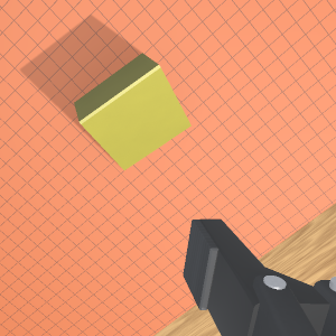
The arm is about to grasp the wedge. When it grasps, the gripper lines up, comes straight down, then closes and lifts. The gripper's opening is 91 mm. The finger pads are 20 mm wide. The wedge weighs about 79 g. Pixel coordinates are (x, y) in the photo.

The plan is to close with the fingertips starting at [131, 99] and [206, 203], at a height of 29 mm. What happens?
A finger hits the wedge on the way in.
